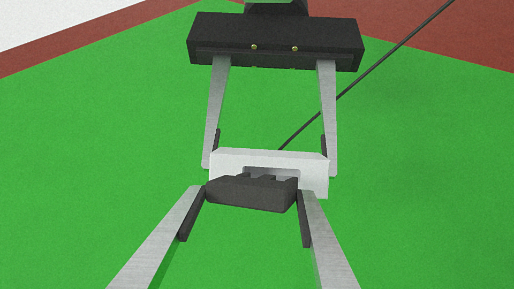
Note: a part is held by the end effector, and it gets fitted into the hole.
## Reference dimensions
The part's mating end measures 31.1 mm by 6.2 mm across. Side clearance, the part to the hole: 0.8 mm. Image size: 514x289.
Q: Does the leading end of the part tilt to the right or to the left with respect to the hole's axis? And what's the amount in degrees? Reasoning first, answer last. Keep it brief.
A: Leading end at (270,180)
30 mm back along its center line: (247,194)
If it were straight, that would be at (271,197)
The difference has a component of 24.3 px to the left
At about 2.51 px/mm, that's 24.3 / 2.51 = 9.7 mm
Its tail end leans asin(9.7 / 30) = 19° that way, so its leading end points to the right
=> 19 deg right
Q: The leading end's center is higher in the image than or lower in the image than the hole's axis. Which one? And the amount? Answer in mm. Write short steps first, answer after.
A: Leading end at (270,180), hole at (271,174)
Gap along the axis ≈ 16.0 mm
Pushed straight in, it lands at (270,174)
Its miss has a component of 0.1 px toward the top of the picture
Scale that way ≈ 1.77 px/mm
Offset = 0.1 / 1.77 = 0.1 mm
=> 0.1 mm higher
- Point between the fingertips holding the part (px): (251,190)
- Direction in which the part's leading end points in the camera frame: [0.36, -0.07, 0.93]
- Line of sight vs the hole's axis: 11 deg
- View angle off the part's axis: 21 deg
